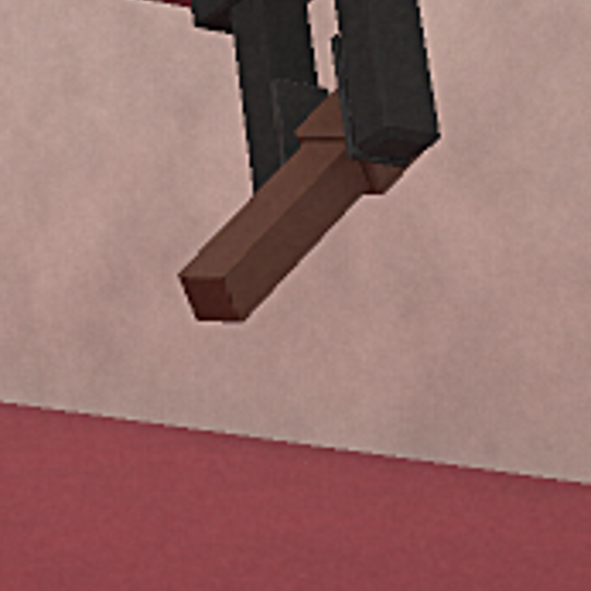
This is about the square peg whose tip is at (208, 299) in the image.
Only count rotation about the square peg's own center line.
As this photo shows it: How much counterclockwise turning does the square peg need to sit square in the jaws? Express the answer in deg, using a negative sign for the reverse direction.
28

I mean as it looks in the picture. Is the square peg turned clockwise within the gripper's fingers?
yes
